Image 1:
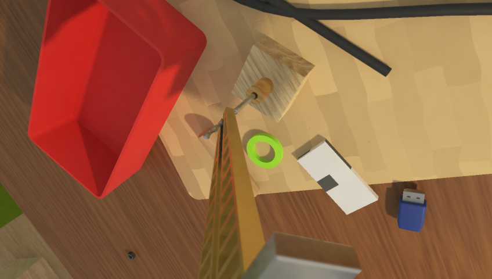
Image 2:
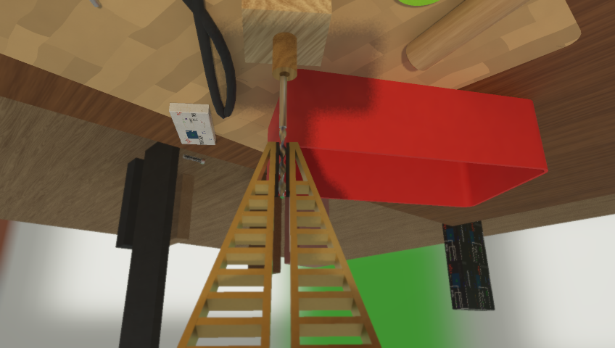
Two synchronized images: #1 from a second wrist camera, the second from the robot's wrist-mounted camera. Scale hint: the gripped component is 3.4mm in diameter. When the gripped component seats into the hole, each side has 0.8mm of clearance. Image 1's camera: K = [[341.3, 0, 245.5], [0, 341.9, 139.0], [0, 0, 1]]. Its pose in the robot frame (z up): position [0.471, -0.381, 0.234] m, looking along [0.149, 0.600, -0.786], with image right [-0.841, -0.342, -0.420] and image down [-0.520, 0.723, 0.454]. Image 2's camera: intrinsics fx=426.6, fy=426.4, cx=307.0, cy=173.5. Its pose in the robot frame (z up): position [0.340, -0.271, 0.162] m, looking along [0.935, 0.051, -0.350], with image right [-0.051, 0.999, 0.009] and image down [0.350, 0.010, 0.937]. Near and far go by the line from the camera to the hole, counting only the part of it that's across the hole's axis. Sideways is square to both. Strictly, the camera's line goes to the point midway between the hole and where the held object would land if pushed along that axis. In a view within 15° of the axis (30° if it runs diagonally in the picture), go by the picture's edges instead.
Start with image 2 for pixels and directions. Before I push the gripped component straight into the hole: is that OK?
Yes. It's lined up and straight, so push it straight in.

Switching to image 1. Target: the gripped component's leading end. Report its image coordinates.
x=253, y=95

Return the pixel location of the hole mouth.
x=254, y=95

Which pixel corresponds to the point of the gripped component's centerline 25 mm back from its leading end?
x=235, y=110

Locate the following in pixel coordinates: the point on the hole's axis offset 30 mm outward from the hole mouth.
x=233, y=114

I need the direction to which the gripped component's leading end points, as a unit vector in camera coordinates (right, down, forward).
[0.42, -0.45, 0.79]

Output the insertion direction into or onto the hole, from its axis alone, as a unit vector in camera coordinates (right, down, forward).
[0.42, -0.45, 0.79]

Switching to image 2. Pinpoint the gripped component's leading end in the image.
x=283, y=77

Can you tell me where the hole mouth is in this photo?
x=284, y=74

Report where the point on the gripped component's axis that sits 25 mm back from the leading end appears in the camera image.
x=282, y=124

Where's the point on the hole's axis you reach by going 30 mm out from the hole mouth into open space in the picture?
x=283, y=131

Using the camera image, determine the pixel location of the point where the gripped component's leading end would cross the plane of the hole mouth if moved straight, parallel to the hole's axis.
x=283, y=74

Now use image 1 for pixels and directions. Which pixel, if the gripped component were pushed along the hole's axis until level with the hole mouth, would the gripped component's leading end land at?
x=254, y=94
